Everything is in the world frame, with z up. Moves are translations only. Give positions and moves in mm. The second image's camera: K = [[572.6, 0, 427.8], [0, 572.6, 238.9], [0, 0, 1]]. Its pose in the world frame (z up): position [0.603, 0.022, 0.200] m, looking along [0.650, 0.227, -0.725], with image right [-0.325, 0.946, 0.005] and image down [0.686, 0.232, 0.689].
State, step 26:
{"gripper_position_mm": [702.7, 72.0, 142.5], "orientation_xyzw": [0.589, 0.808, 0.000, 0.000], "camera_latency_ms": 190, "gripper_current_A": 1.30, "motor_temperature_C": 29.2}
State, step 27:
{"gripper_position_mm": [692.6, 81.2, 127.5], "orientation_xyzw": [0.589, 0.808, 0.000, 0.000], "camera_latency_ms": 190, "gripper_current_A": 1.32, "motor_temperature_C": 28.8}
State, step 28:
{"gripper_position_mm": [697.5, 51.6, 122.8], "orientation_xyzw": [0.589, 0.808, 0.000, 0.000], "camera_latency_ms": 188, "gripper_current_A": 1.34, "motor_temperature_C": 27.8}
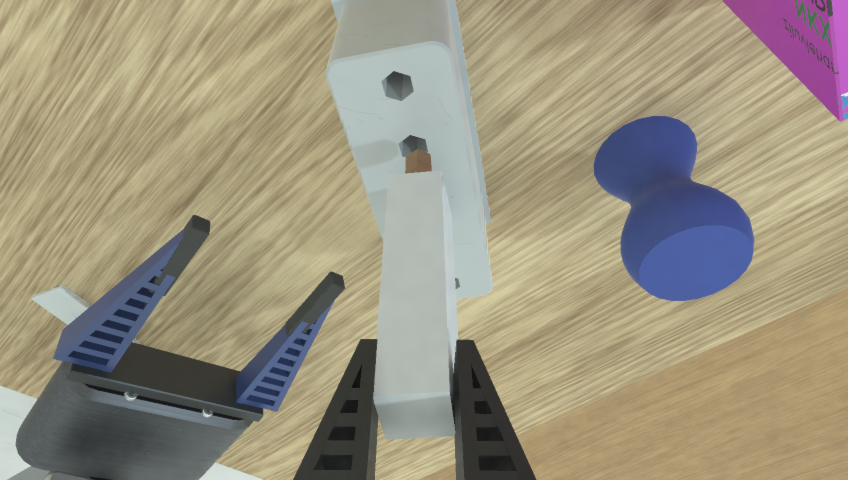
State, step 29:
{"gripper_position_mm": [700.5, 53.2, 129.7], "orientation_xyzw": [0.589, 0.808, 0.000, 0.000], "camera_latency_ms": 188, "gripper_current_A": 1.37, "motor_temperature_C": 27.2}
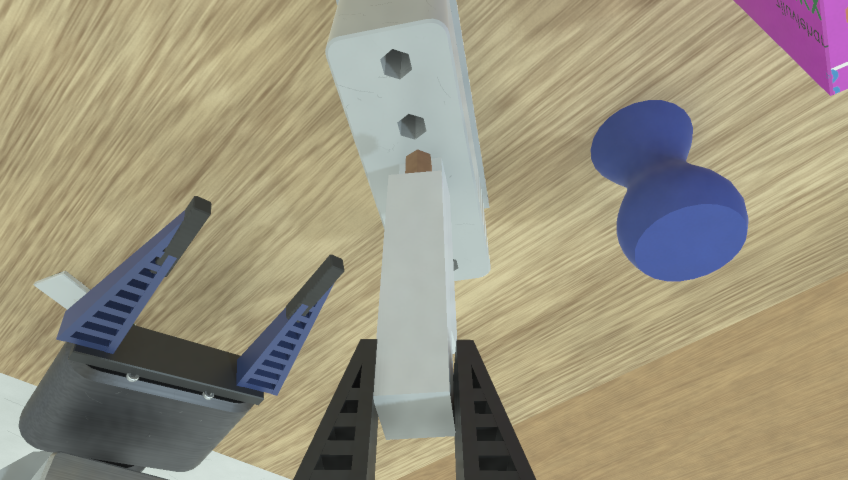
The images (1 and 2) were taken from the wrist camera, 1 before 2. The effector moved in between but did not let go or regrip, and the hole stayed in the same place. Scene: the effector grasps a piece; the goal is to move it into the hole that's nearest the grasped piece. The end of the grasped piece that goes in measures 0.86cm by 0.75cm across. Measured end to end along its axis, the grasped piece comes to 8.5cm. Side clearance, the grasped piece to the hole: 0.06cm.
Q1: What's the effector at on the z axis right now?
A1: 129.7 mm
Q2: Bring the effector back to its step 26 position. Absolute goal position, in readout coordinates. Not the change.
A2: [702.7, 72.0, 142.5]
